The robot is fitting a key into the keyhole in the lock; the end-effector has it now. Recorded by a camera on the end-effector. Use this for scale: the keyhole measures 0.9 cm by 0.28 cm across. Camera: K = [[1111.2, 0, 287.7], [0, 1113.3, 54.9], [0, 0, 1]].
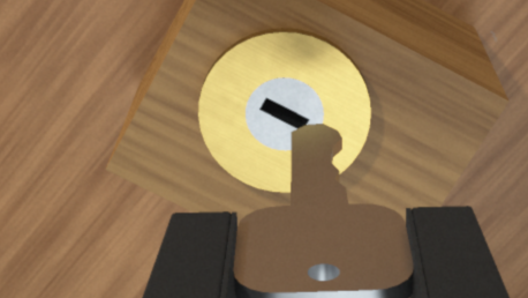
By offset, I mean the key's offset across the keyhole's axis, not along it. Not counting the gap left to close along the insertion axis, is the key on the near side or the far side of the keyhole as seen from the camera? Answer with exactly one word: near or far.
near

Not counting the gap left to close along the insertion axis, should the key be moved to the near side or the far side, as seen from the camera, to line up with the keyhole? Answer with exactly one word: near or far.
far

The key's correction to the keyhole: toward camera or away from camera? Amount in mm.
Away from camera, 4.8 mm.

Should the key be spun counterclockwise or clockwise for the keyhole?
Clockwise

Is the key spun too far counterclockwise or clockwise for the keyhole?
Counterclockwise

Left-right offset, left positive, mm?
-5.5 mm
